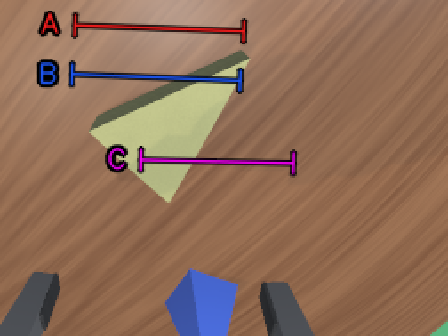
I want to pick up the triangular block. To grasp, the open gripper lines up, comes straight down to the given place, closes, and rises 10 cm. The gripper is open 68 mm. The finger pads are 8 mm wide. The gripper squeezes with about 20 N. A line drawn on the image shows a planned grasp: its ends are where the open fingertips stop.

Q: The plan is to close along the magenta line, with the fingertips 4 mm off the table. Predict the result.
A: A finger hits the triangular block on the way in.
